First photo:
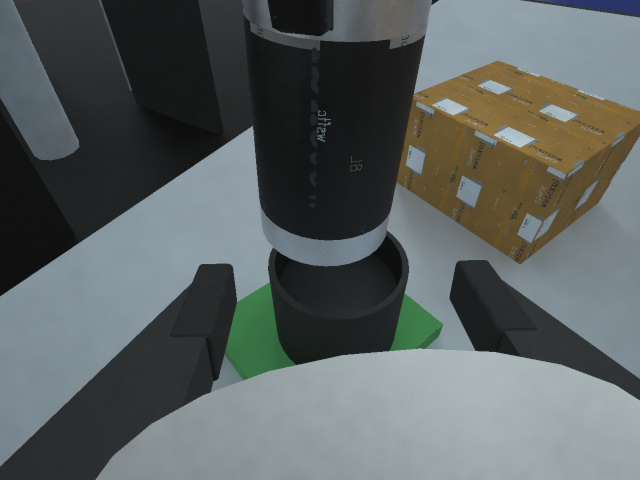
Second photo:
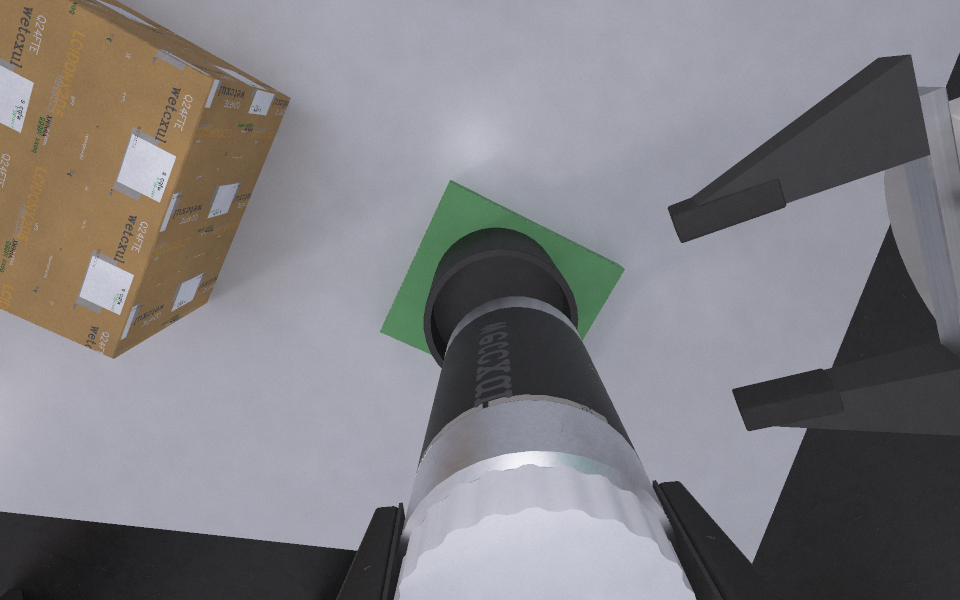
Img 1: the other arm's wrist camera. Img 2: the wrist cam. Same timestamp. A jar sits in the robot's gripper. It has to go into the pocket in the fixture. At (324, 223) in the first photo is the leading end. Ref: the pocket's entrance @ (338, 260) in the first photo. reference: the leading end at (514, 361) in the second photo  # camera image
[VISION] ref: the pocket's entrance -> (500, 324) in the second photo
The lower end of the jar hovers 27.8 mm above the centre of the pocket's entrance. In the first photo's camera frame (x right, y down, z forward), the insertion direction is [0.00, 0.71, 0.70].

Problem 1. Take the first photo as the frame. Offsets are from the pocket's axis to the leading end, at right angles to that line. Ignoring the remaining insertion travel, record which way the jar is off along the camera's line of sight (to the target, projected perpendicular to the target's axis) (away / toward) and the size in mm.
Toward, 1.8 mm

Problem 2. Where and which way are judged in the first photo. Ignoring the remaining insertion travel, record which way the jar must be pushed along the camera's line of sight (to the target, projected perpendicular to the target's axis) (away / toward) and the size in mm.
Away, 1.8 mm

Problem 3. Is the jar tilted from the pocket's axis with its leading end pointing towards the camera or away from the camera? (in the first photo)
Towards

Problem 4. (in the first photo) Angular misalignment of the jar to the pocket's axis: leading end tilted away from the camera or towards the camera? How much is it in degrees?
Towards, 2°
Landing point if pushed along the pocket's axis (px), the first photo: (324, 262)
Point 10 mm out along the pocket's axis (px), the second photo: (502, 332)
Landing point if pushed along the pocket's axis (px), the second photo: (509, 336)
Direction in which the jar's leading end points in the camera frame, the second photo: [0.03, -0.28, 0.96]

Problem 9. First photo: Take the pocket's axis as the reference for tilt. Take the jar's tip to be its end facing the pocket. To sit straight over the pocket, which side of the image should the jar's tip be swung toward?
Right

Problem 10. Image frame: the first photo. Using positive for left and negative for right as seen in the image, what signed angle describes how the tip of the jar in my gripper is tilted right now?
2°
